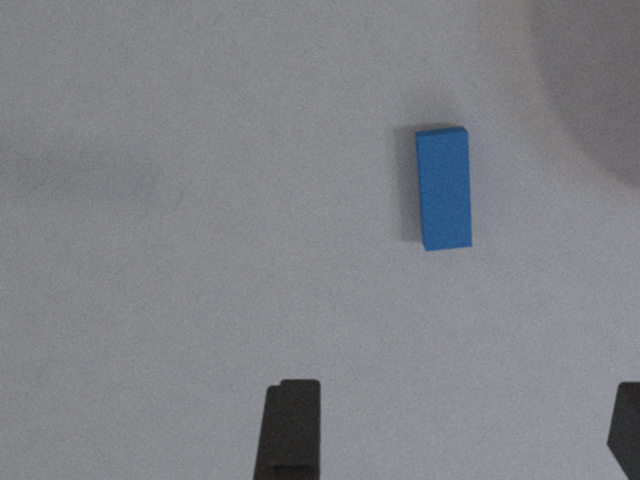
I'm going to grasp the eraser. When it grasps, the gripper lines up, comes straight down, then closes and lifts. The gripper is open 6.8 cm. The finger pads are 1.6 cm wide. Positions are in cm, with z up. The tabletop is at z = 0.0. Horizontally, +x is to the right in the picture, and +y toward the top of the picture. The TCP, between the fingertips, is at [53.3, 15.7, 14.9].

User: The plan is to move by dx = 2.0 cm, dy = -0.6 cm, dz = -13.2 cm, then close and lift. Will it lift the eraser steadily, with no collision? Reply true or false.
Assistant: false

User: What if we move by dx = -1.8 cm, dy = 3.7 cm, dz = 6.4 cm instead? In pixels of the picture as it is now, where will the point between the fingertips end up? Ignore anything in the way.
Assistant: [446, 478]

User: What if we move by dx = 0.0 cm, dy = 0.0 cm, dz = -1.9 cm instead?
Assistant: [450, 368]

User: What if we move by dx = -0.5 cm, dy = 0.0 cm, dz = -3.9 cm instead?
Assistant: [421, 332]
